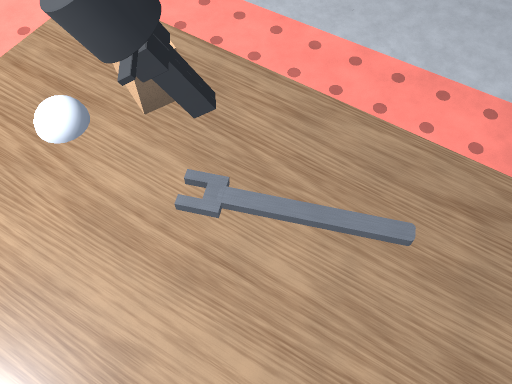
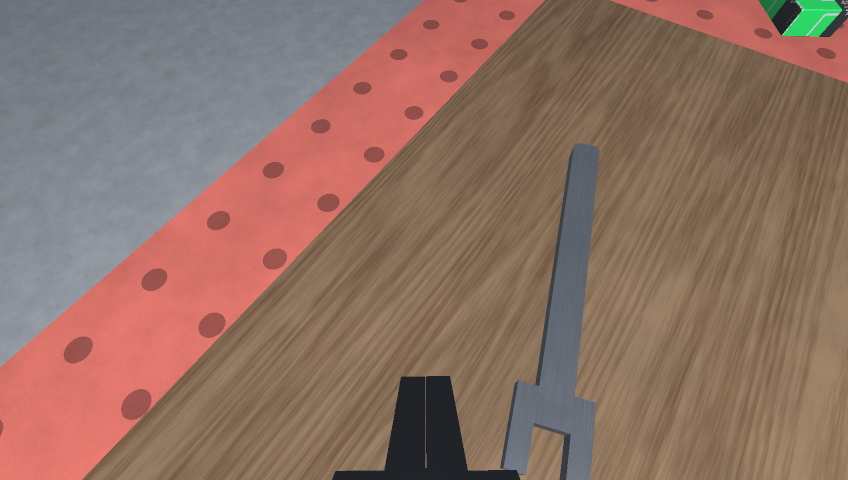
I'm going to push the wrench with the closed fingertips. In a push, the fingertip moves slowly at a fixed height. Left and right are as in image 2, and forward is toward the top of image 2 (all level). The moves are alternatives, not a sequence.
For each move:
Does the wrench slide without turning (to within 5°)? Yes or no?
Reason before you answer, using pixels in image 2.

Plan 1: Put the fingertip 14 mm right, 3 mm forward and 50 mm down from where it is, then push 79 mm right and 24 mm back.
Center of mass: (566, 295)
Path: (453, 412) to (619, 466)
Looking along the push, its line passes 81 mm right of the center of mass.
Pushing on the right turns it counterclockwise.
Answer: No

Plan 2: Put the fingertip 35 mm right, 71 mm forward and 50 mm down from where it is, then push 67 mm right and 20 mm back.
Center of mass: (566, 295)
Path: (485, 287) to (605, 319)
Looking along the push, its line passes 9 mm right of the center of mass.
Pushing on the right turns it counterclockwise.
Answer: No

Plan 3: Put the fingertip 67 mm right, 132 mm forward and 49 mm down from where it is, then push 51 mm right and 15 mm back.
Center of mass: (566, 295)
Path: (525, 202) to (608, 221)
Looking along the push, its line passes 58 mm left of the center of mass.
Pushing on the left turns it clockwise.
Answer: No
